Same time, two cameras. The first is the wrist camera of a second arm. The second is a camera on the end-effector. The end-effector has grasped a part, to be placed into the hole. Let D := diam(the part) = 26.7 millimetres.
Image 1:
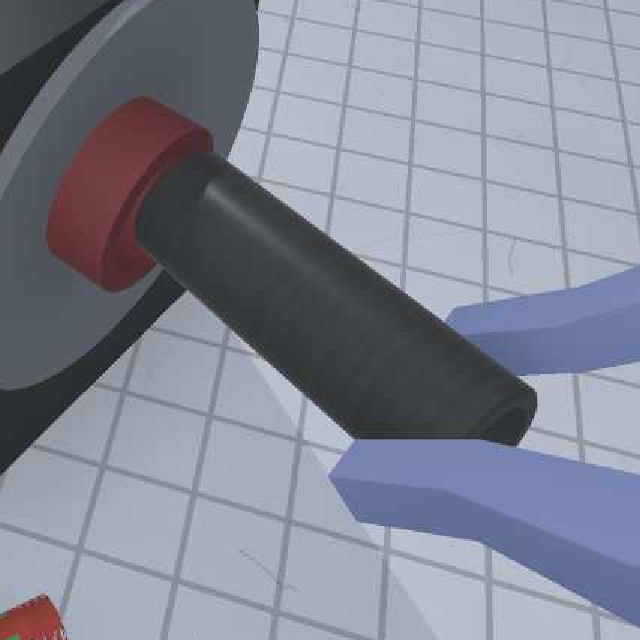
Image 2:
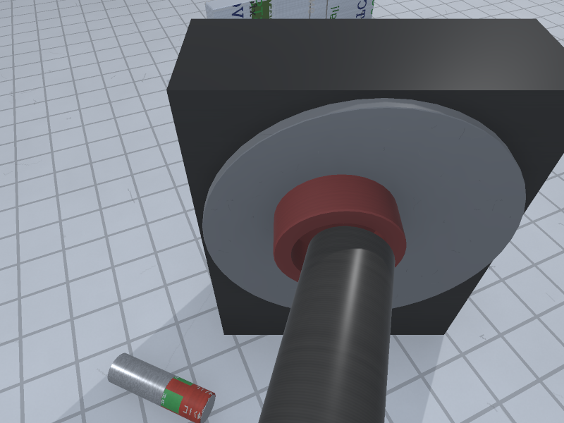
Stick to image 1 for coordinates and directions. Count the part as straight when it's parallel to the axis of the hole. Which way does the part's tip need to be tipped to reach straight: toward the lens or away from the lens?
Toward the lens, by 14°.

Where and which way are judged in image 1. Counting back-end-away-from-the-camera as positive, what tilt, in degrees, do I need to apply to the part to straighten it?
14 degrees

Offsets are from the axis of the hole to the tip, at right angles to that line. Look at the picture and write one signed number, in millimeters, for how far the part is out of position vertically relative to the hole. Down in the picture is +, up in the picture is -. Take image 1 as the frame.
-4.2 mm

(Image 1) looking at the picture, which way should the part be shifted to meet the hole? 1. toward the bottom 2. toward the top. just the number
1

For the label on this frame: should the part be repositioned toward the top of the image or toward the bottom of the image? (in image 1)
Bottom

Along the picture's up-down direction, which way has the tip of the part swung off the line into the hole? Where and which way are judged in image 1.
Upward

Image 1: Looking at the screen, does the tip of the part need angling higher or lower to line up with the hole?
Lower

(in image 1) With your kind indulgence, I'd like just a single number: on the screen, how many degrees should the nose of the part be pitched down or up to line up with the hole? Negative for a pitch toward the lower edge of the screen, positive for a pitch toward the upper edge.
-7°
